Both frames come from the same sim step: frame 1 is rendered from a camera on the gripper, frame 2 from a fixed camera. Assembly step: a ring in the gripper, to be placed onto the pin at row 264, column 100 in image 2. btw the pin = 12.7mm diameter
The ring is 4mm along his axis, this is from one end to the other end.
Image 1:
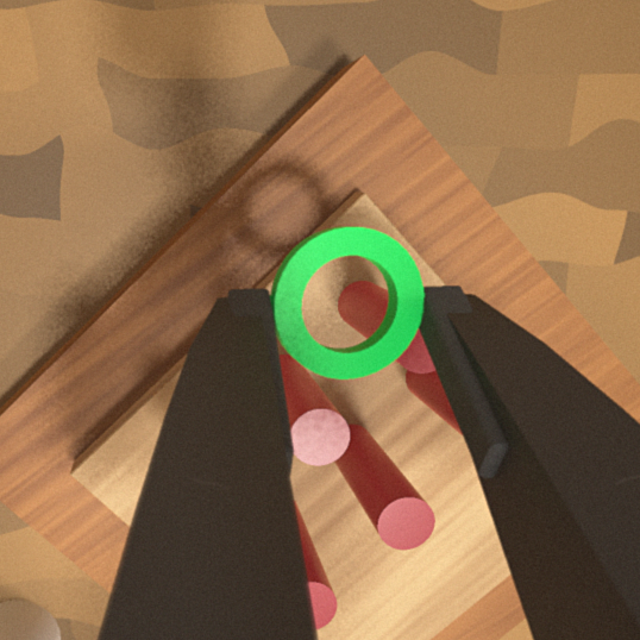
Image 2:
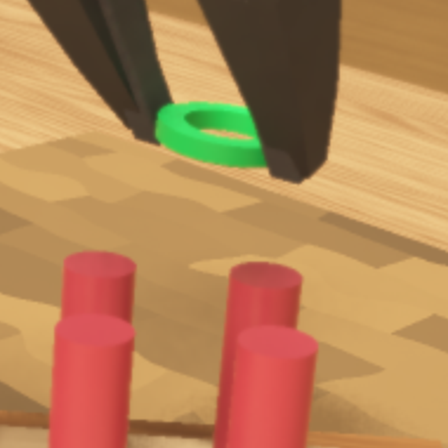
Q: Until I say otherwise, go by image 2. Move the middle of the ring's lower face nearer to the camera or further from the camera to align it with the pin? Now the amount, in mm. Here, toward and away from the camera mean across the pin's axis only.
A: Nearer, 24.4 mm
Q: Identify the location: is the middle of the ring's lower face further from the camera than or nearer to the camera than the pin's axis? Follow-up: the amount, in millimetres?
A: Further, 24.4 mm
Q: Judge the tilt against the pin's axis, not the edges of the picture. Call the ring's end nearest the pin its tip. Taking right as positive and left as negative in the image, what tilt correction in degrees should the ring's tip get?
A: 4°
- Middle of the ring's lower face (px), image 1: (342, 301)
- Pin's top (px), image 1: (319, 437)
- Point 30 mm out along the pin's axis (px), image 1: (363, 508)
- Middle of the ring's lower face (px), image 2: (225, 144)
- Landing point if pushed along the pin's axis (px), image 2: (218, 225)
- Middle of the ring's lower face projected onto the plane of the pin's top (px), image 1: (320, 287)
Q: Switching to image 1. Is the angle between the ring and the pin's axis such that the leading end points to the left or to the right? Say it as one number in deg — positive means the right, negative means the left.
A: -3
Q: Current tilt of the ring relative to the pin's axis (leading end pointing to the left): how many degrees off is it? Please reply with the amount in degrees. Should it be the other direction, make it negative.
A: 3
